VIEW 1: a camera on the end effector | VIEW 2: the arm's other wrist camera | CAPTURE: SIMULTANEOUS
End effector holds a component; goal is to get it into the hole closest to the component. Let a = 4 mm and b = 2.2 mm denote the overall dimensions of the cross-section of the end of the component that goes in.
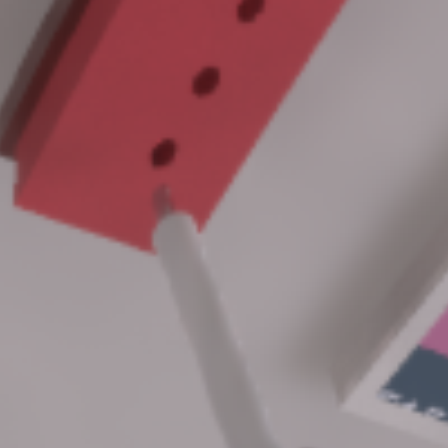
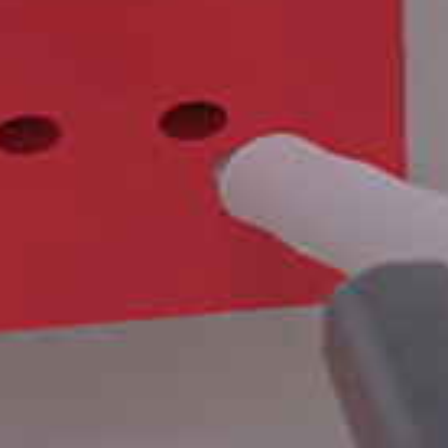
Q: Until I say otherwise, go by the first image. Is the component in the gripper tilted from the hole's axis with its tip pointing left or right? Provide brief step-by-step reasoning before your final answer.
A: Tip at (159, 196)
30 mm back along its center line: (230, 387)
If it were straight, that would be at (180, 363)
The difference has a component of 47.4 px right
At about 9.6 px/mm, that's 47.4 / 9.6 = 4.9 mm
Its tail end leans asin(4.9 / 30) = 9° that way, so its tip points left
Answer: left
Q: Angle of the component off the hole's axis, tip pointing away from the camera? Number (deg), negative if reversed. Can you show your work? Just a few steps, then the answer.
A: Tip at (159, 196)
30 mm back along its center line: (230, 387)
If it were straight, that would be at (180, 363)
The difference has a component of 35.3 px farther from the camera
At about 7.06 px/mm, that's 35.3 / 7.06 = 5.0 mm
Its tail end leans asin(5.0 / 30) = 10° that way, so its tip points closer to the camera
Answer: -10
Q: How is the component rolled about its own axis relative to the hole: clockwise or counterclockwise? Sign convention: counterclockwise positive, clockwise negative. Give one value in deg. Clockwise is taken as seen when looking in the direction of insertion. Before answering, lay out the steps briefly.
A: Across its tip, its midline runs from (151, 196) to (168, 196)
Matched to the hole, that would run from (151, 194) to (167, 198)
So it's rolled about 17° counterclockwise
Answer: +17
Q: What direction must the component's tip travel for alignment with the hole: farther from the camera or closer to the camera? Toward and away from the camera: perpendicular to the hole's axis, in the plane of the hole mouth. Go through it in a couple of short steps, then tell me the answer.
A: The first image: tip at (159, 196), hole at (163, 154)
The second image: tip at (241, 164), hole at (194, 122)
Let g be the gap along the axis, d the offset away from the first image's camera, and s the offset to the right in the first image
s ≈ -1.0 mm
In the first image it looks 4.9 mm out along the axis: 0.55 g + 0.83 d = 4.9
In the second image it looks 1.1 mm across the axis (right is positive): 1.0 d - 0.06 s = 1.1
Solving: g = 7.3 mm, d = 1.0 mm
Answer: closer
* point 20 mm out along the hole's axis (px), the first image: (175, 252)
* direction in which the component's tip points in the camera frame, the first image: [-0.31, -0.77, 0.56]
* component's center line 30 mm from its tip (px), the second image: (403, 240)
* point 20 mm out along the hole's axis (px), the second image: (268, 239)
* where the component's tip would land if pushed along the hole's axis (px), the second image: (215, 125)
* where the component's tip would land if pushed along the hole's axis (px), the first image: (155, 162)
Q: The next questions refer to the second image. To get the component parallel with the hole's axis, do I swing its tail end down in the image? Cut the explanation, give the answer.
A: yes
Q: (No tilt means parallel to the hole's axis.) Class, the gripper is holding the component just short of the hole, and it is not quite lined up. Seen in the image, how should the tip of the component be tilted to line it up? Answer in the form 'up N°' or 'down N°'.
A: up 13°
